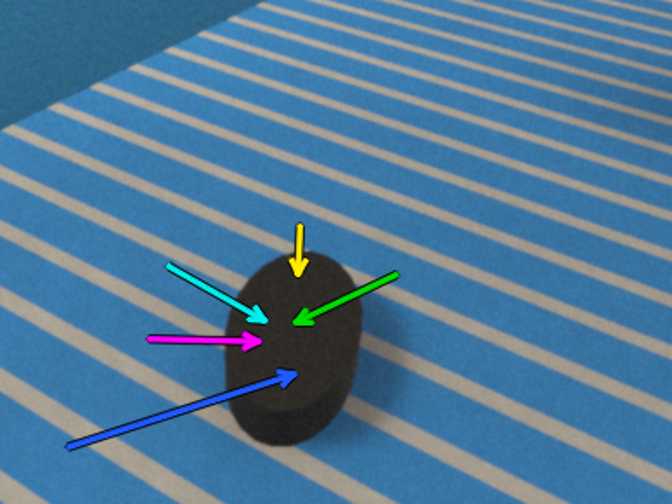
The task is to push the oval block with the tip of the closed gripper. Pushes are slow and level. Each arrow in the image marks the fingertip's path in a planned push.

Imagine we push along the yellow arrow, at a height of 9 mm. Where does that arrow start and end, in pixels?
From (300, 225) to (298, 274)

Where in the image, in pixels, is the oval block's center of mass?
(293, 340)

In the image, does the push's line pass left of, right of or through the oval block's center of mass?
Through it

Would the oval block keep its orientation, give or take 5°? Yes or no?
Yes
